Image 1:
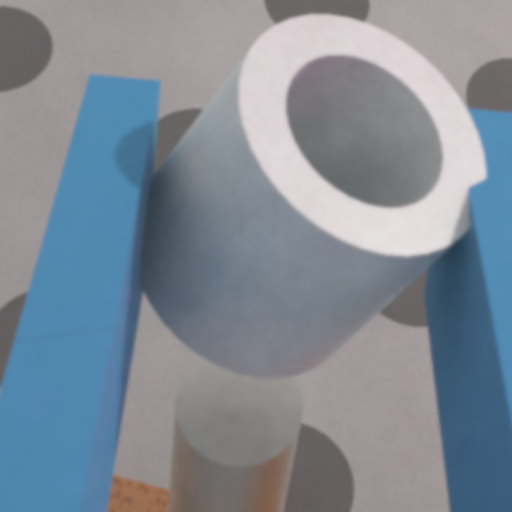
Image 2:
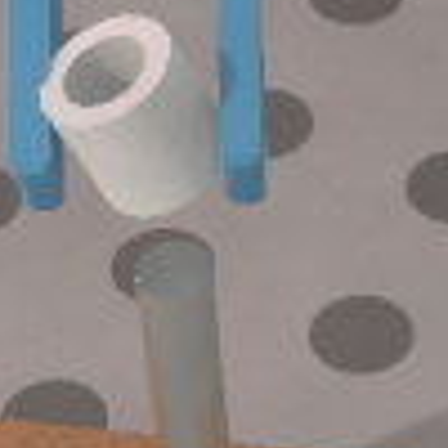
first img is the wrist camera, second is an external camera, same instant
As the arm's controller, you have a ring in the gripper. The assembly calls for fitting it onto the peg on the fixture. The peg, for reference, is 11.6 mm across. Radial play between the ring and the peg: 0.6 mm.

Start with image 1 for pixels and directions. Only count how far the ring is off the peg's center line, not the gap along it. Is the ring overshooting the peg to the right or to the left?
left
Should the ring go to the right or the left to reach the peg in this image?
The right
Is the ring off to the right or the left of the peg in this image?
The left
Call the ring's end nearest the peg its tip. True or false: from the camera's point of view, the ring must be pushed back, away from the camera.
False
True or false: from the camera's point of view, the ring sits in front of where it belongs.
False
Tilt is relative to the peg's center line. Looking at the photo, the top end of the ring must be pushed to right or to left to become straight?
left
